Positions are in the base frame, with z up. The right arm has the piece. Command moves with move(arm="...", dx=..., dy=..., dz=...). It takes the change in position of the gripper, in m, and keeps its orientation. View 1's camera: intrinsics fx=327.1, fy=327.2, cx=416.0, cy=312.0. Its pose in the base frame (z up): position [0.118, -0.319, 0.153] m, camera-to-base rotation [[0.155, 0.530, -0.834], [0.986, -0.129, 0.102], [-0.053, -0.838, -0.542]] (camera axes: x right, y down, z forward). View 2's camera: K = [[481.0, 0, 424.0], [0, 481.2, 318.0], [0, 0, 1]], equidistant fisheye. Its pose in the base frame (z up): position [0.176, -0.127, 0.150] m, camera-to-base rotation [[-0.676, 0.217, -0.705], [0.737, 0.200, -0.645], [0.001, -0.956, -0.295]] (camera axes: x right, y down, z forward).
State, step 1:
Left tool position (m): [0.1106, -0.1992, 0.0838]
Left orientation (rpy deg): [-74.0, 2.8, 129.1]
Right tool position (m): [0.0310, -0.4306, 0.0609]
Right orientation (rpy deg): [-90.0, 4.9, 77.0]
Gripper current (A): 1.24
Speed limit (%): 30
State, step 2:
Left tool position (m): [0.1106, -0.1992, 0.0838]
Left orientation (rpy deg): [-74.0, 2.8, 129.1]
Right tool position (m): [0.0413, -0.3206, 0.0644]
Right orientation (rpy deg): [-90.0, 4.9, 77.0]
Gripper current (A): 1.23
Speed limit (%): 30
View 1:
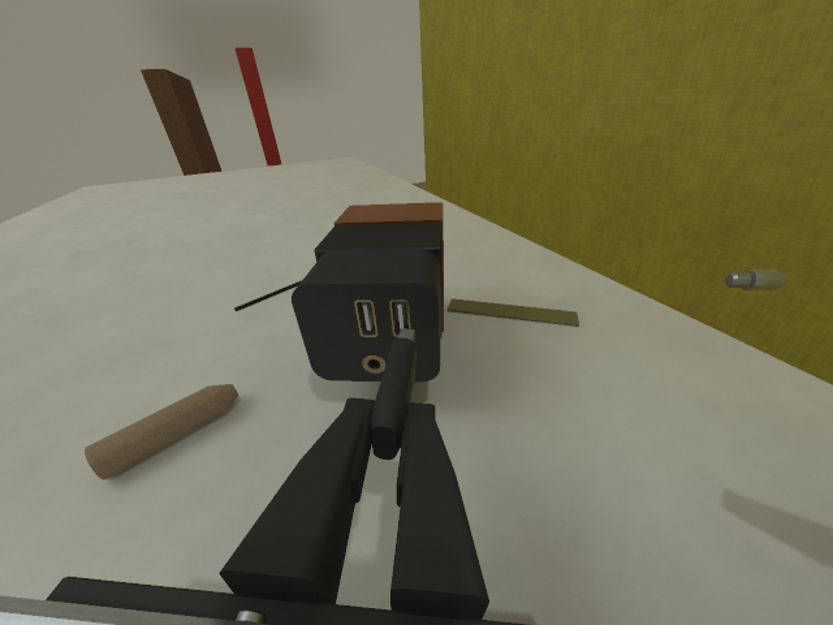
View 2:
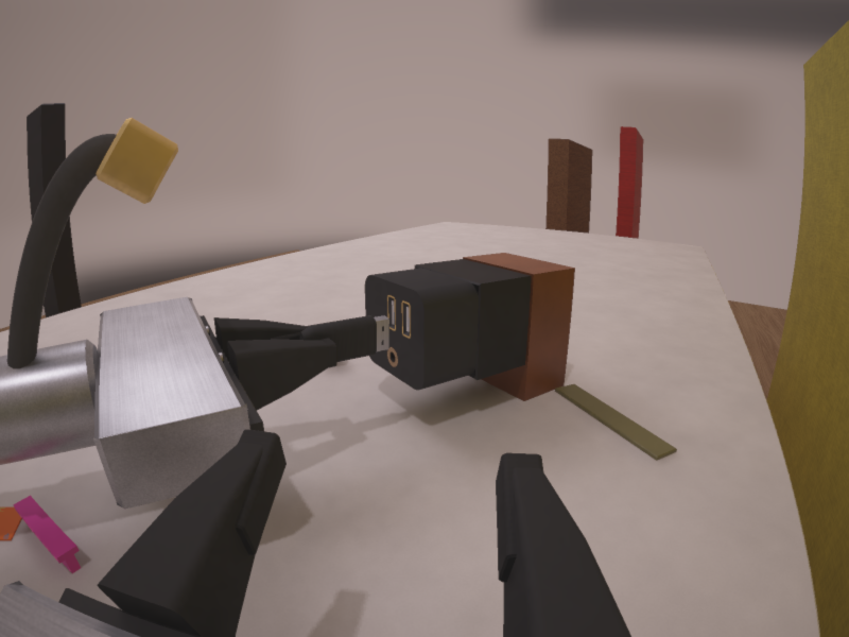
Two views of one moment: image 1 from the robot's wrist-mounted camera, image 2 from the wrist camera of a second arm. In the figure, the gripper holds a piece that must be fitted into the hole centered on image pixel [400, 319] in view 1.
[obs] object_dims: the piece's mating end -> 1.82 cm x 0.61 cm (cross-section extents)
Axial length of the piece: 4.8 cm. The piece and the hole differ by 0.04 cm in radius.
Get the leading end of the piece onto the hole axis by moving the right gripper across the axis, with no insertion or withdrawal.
move(arm="right", dx=-0.0010, dy=-0.0043, dz=0.0035)
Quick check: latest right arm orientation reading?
[-90.0, 4.9, 77.0]
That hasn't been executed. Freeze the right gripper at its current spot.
move(arm="right", dx=0.0000, dy=0.0000, dz=0.0000)
